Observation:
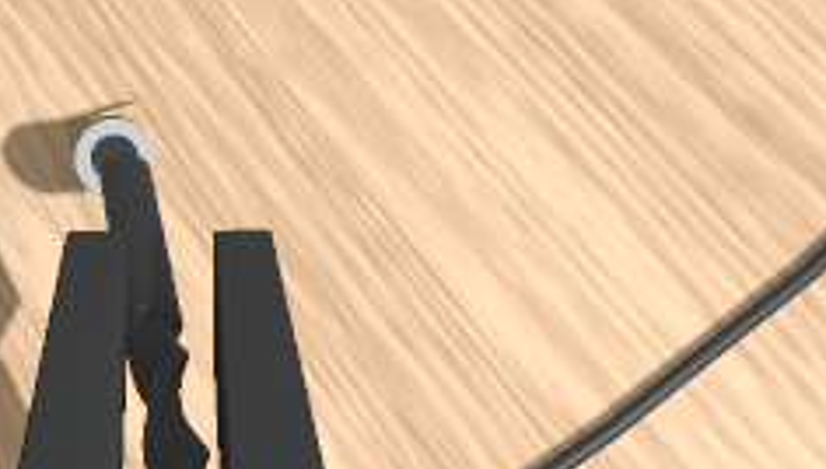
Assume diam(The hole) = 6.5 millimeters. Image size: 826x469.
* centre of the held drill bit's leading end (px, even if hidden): (125, 174)
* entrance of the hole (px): (114, 158)
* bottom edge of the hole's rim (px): (114, 182)
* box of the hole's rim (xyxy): [90, 134, 138, 182]
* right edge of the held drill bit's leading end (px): (146, 173)
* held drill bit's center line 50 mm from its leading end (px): (174, 444)
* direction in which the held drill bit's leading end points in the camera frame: [-0.12, -0.51, 0.85]
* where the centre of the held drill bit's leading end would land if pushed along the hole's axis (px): (120, 159)

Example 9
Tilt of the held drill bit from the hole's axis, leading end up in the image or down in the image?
up

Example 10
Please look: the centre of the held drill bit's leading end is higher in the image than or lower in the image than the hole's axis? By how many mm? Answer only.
0 mm

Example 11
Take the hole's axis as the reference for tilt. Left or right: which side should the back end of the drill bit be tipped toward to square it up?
Left
